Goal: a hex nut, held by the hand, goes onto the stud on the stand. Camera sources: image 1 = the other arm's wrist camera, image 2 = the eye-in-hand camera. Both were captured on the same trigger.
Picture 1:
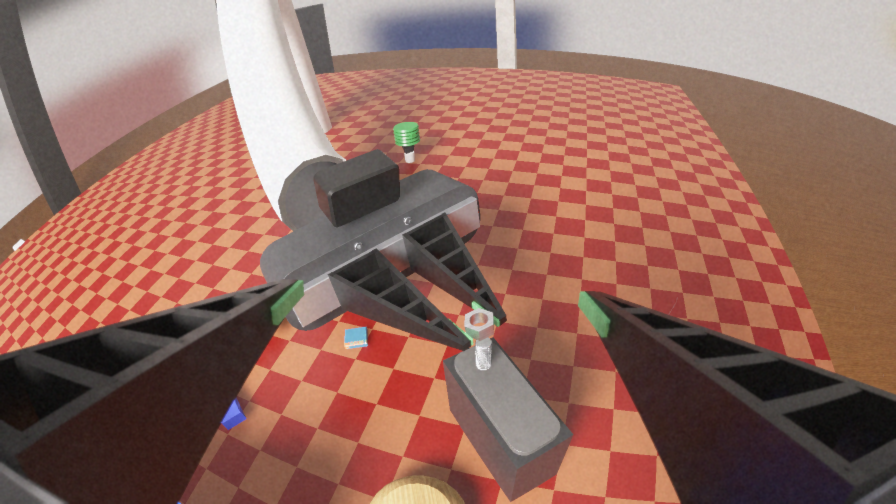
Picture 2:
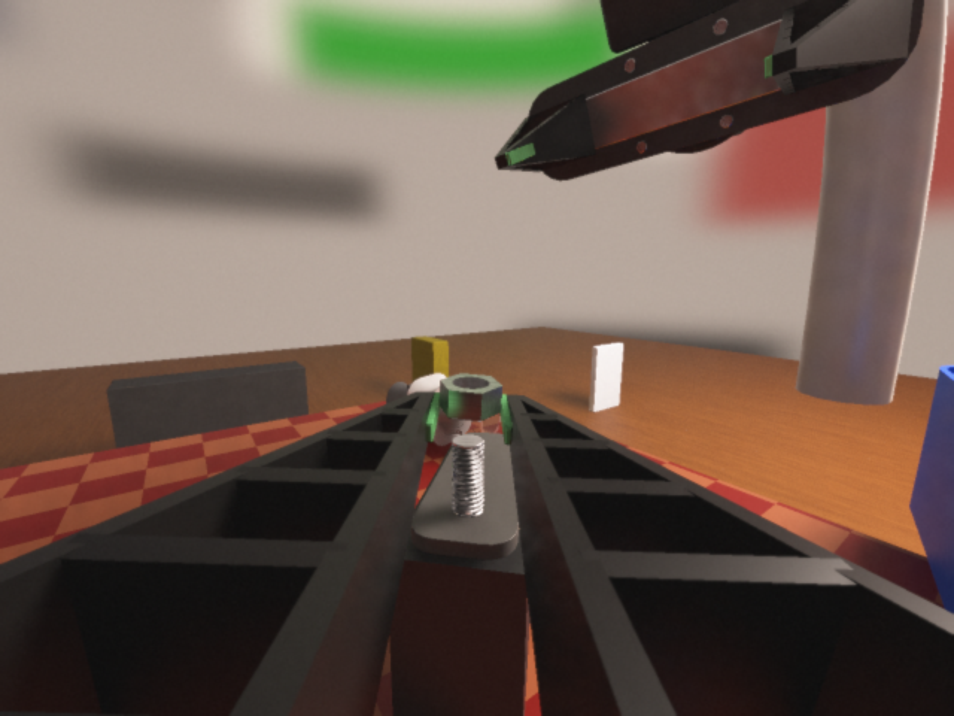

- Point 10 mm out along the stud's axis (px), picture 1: (483, 328)
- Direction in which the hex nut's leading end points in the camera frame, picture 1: [0.15, 0.80, 0.58]
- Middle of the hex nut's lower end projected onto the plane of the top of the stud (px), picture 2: (469, 442)
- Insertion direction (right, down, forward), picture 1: [0.07, 0.78, 0.62]
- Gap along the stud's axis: 8 mm
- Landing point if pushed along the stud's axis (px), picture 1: (480, 340)
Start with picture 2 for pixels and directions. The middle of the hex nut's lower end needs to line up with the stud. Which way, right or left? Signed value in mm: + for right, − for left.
0
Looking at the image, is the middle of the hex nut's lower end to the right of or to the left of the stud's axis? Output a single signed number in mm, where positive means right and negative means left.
0
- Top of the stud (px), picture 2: (467, 440)
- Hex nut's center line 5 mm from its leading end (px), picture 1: (479, 322)
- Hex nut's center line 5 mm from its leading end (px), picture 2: (470, 390)
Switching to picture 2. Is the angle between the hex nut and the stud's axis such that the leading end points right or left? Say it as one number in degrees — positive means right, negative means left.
-2.0
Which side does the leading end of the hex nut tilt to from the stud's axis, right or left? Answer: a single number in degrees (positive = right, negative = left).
-2.0
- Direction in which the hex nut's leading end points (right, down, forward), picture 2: [-0.04, 0.96, 0.26]
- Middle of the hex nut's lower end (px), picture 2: (469, 410)
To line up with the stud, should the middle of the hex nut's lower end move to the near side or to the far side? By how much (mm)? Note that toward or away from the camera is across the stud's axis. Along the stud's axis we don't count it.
Far side, 2 mm
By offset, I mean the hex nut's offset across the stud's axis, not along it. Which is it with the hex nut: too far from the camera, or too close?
Too close to the camera, 2 mm.
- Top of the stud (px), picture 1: (483, 341)
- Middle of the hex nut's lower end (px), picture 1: (480, 329)
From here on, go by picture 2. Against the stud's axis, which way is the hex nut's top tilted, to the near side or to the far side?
Near side
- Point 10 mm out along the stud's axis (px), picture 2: (467, 400)
